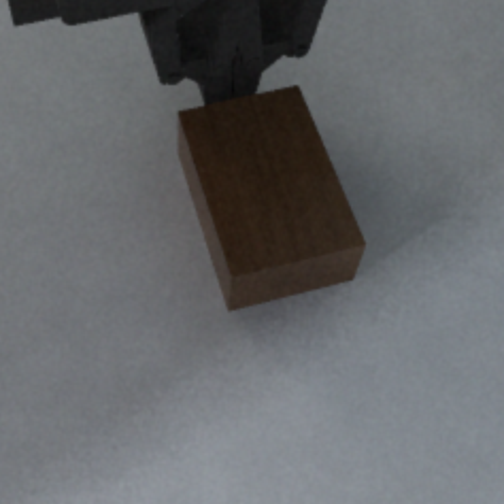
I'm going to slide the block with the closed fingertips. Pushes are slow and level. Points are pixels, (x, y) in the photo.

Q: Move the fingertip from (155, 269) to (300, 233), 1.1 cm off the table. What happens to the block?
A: It slides, and turns counterclockwise by about 35° (seen from above).

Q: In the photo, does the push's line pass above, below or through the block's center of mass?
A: Below it

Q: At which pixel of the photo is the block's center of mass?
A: (264, 194)

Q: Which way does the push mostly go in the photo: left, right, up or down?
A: right
